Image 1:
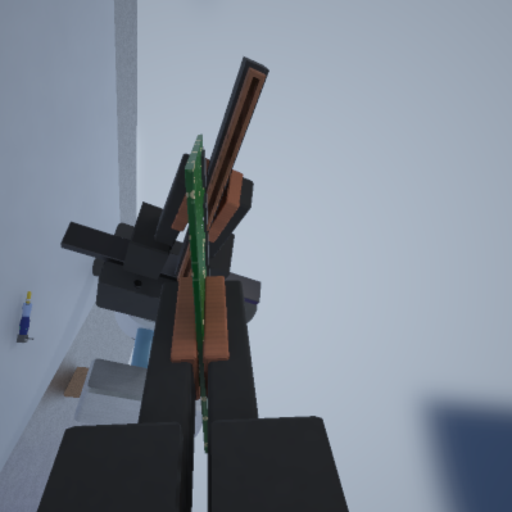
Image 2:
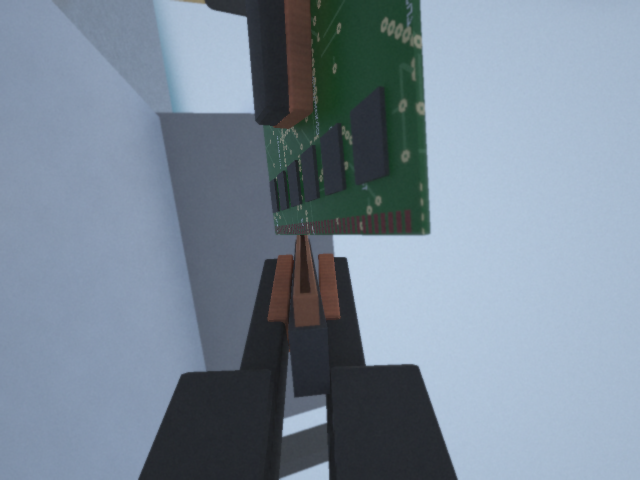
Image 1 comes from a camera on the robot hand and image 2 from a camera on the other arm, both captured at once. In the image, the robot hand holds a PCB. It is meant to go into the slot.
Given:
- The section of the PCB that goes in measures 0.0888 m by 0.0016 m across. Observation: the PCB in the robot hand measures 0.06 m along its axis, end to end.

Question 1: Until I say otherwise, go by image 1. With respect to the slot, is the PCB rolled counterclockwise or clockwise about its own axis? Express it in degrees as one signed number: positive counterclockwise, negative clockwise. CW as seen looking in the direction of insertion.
20
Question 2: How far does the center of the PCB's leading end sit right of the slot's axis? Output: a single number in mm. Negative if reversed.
-1.6
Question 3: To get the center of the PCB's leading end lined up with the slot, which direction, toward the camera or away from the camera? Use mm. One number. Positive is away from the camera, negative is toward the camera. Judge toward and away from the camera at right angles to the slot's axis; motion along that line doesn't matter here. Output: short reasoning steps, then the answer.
Image 1: leading end at [205, 251], slot at [211, 202]
Image 2: leading end at [312, 234], slot at [302, 245]
Let g be the gap along the axis, d the offset away from image 1's camera, and s the offset to the right in image 1
s ≈ -1.6 mm
In image 1 it looks 19.8 mm out along the axis: 0.43 g + 0.9 d + 0.01 s = 19.8
In image 2 it looks 3.2 mm out along the axis: 0.97 g - 0.22 d + 0.06 s = 3.2
Solving: g = 7.6 mm, d = 18.4 mm
Final answer: -18.4
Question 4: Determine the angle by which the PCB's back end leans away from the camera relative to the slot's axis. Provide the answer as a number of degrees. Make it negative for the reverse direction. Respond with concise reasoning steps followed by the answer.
If it were straight, the PCB would be seen about 34° from end-on
It's seen about 25° from end-on
Its back end leans 34 - 25 = 9° toward the camera, so its leading end points away from the camera
Final answer: -9
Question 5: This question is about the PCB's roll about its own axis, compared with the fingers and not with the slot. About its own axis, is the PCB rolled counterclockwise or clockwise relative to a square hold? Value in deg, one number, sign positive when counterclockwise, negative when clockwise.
0
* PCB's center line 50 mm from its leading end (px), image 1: [201, 327]
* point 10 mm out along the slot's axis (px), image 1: [211, 214]
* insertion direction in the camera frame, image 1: [-0.02, -0.63, 0.78]
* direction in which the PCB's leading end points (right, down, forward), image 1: [-0.04, -0.51, 0.86]
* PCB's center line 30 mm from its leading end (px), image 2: [302, 134]
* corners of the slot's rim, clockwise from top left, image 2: [299, 228], [303, 228], [310, 289], [299, 290]
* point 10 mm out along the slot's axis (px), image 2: [300, 220]
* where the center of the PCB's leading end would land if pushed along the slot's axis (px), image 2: [313, 257]
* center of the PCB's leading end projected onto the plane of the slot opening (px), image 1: [205, 241]
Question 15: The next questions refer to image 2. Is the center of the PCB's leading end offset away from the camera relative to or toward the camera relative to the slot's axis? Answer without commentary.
toward
